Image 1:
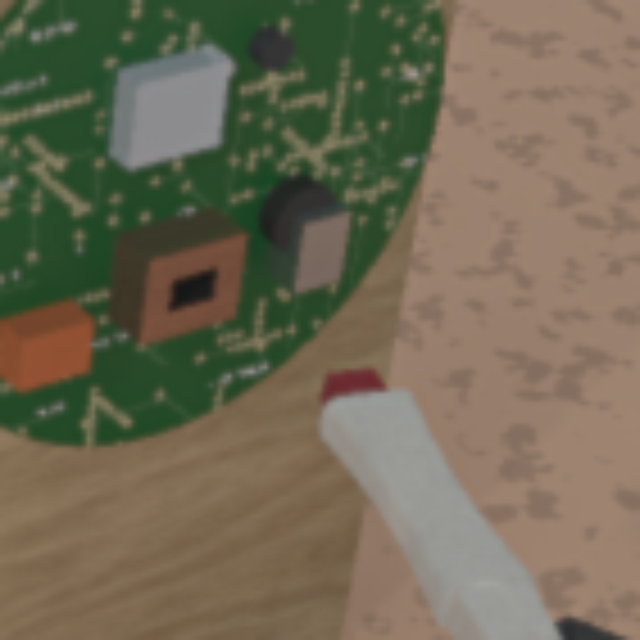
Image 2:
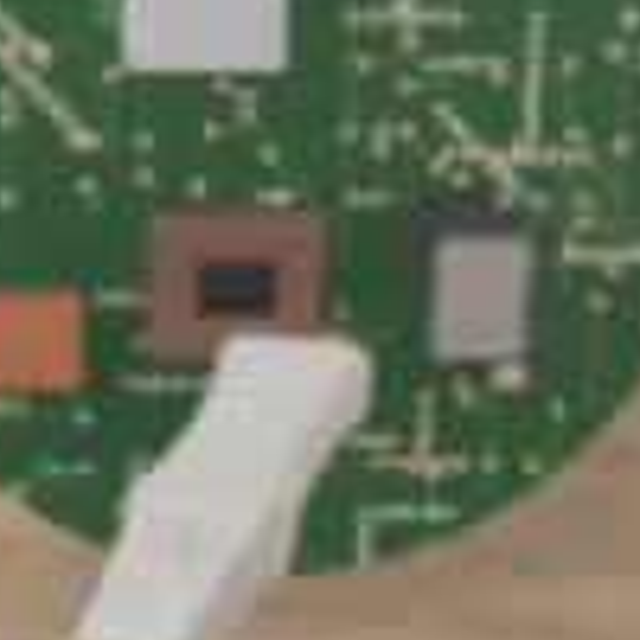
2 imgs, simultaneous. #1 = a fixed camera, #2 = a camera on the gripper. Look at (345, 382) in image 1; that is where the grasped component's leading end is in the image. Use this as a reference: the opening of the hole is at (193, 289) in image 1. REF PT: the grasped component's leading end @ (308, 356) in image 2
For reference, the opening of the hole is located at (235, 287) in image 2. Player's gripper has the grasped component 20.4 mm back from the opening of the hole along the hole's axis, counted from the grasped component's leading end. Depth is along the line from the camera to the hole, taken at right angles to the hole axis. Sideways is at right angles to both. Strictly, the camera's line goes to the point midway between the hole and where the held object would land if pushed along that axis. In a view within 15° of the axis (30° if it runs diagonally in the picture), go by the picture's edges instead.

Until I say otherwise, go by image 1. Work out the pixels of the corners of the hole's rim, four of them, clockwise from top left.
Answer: (171, 279), (218, 266), (214, 299), (167, 313)

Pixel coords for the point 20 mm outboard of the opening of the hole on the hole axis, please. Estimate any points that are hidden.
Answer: (312, 389)

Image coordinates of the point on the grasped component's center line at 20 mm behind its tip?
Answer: (429, 513)

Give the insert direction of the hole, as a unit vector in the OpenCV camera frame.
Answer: [-0.47, -0.58, 0.66]

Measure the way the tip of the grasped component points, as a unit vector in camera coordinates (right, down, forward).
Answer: [-0.25, -0.69, 0.67]

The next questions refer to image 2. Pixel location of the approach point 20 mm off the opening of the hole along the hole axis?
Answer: (250, 352)

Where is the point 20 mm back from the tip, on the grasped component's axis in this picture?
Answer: (249, 457)

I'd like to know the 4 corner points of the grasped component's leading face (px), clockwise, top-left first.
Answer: (269, 327), (349, 333), (346, 384), (267, 378)

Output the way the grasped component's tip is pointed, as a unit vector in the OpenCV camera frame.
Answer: [0.26, -0.40, 0.88]

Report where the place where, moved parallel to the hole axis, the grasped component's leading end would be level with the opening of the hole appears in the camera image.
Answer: (288, 289)

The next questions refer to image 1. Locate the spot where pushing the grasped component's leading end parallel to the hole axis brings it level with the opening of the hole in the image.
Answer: (222, 282)

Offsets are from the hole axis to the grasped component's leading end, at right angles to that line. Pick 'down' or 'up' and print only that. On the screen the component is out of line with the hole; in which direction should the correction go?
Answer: down

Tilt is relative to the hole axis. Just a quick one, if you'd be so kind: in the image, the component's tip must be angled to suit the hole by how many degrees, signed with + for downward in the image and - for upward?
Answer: +13°

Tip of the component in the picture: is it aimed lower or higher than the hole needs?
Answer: higher

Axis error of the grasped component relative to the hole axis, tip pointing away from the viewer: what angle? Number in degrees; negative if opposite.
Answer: 6

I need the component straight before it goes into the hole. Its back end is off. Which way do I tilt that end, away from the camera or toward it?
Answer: Away from the camera.

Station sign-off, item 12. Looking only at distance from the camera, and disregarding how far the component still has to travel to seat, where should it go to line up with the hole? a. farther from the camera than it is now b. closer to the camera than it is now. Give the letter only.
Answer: b

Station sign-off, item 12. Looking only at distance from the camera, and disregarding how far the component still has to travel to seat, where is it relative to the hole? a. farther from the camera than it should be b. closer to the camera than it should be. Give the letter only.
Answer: a

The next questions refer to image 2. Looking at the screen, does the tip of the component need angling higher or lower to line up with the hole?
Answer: Lower

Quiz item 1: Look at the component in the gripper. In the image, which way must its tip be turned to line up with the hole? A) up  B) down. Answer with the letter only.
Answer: B
